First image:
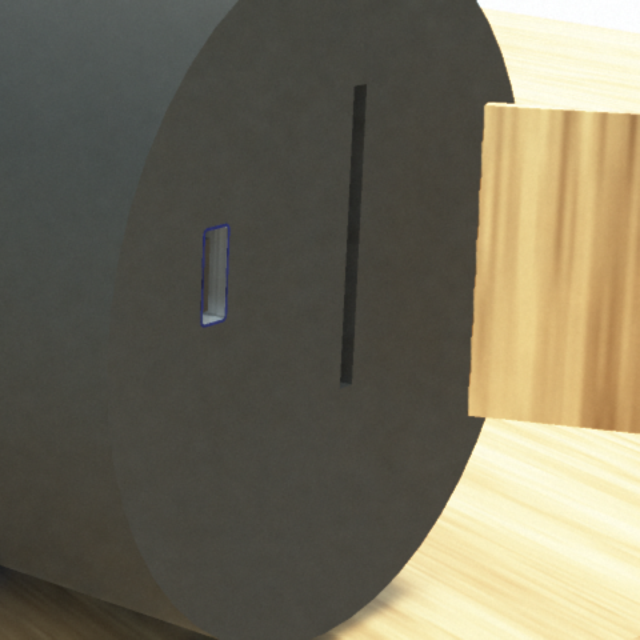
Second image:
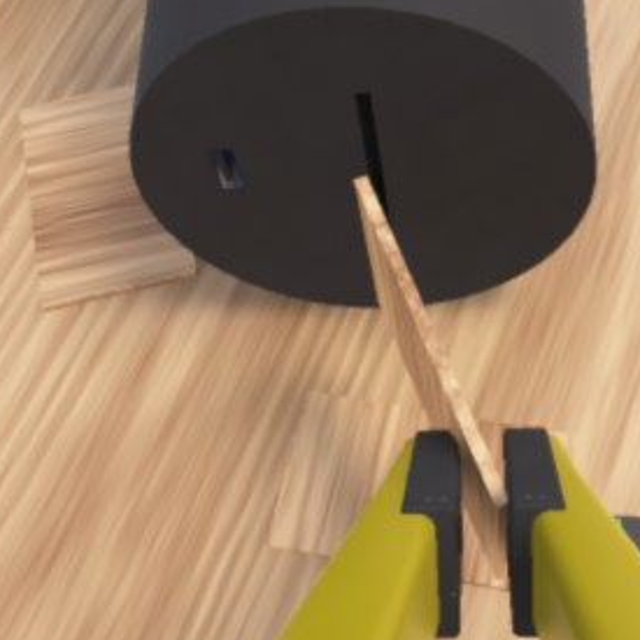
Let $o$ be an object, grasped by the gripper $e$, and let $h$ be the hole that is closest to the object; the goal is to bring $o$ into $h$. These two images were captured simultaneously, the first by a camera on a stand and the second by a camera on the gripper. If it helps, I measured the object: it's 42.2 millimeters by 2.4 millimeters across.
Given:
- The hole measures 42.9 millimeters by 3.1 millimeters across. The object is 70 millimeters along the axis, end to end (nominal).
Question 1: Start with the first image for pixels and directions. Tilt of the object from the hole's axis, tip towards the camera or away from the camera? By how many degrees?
Towards, 20°
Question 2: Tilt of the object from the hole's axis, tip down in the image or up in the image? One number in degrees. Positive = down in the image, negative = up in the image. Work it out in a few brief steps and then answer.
Tip at (477, 261)
20 mm back along its center line: (630, 274)
If it were straight, that would be at (613, 286)
The difference has a component of 15.0 px up in the image
At about 7.79 px/mm, that's 15.0 / 7.79 = 1.9 mm
Its back end leans asin(1.9 / 20) = 5° that way, so its tip points down in the image
So: 5
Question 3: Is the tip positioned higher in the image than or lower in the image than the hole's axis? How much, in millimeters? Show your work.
Tip at (477, 261), hole at (353, 238)
Gap along the axis ≈ 19.8 mm
Pushed straight in, it lands at (353, 238)
Its miss has a component of 0.1 px down in the image
Scale that way ≈ 7.2 px/mm
Offset = 0.1 / 7.2 = 0.0 mm
So: 0.0 mm
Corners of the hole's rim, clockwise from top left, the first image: (354, 86), (366, 83), (352, 384), (339, 388)
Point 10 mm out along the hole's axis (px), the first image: (414, 249)
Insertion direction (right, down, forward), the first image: [-0.75, -0.18, 0.63]
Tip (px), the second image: (372, 244)
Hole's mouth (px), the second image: (374, 165)
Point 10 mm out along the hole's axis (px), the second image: (373, 204)
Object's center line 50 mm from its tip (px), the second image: (461, 450)
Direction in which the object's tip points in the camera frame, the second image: [-0.36, -0.86, 0.36]
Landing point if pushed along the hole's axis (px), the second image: (374, 165)
